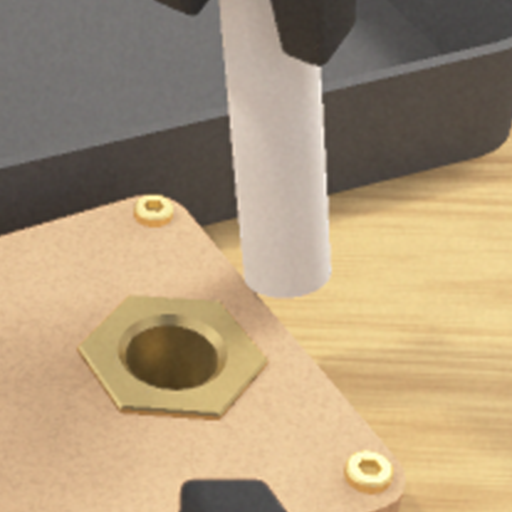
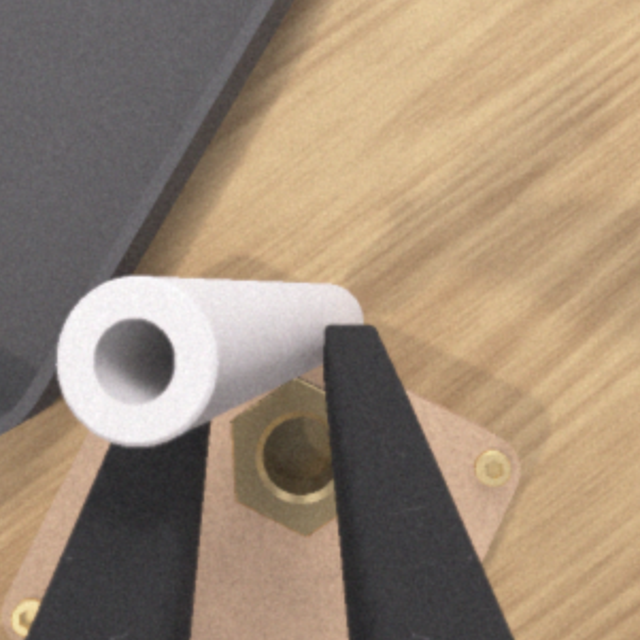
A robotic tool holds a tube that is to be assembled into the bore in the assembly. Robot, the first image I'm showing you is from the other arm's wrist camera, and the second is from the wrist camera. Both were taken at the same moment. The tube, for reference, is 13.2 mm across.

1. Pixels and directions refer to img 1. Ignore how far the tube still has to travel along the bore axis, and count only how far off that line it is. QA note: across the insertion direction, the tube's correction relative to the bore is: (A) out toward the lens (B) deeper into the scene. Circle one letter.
A
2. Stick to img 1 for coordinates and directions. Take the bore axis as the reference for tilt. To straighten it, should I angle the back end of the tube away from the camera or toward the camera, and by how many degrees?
Toward the camera, 6 degrees
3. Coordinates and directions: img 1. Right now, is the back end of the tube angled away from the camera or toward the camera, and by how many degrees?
Away from the camera, 6 degrees
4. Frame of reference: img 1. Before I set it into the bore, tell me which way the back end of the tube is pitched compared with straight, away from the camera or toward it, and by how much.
Away from the camera by 6°
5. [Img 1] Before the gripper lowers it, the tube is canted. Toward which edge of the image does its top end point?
Left
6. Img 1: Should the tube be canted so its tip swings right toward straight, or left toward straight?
Left
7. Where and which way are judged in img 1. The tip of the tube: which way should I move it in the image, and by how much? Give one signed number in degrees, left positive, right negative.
10°
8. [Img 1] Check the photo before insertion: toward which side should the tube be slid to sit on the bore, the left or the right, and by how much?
The left, 15.6 mm
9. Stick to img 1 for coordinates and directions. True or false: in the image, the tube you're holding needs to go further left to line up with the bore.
True
